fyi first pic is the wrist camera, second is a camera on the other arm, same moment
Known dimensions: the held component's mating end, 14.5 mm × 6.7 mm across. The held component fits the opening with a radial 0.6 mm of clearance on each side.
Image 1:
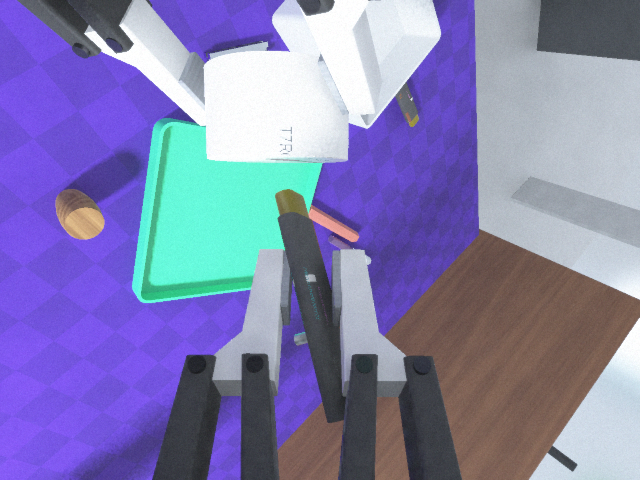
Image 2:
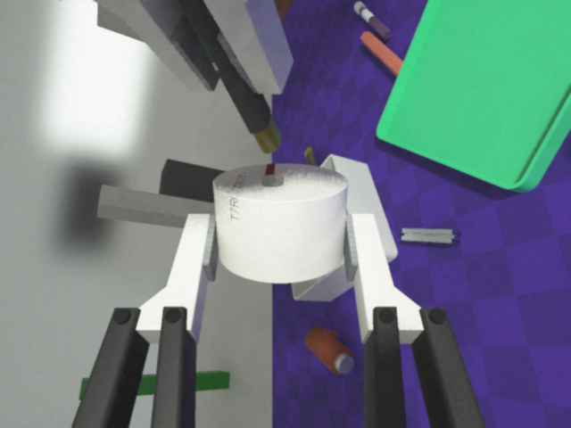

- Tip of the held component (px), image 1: (289, 195)
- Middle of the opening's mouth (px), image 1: (283, 159)
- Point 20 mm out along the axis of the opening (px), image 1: (283, 218)
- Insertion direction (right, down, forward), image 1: [0.01, -0.99, -0.15]
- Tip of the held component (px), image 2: (272, 143)
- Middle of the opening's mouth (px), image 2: (272, 180)
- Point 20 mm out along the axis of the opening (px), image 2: (271, 122)
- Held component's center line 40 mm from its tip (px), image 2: (212, 26)
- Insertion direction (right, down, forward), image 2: [0.00, 0.93, 0.37]
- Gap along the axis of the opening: 0.012 m
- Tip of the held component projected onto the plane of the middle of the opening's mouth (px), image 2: (272, 177)
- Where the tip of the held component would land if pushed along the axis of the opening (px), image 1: (289, 160)
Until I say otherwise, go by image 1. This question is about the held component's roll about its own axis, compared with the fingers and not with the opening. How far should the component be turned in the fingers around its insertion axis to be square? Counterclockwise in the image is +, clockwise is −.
-25°
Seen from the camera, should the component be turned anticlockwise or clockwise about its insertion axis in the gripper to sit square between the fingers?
Clockwise
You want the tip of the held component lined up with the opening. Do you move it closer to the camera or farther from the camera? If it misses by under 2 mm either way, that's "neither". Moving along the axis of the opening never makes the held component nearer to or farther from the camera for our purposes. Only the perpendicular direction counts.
Closer
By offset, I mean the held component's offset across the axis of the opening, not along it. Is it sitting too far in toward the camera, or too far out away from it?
Too far out away from it
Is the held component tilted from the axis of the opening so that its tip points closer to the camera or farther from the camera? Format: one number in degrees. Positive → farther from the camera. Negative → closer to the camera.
25
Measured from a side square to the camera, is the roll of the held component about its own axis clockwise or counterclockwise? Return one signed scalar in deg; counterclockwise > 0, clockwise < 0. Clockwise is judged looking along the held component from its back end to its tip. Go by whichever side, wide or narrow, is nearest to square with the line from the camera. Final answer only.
24
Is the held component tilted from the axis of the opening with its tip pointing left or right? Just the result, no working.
Left
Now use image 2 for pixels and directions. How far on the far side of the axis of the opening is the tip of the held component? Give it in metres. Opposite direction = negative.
0.004
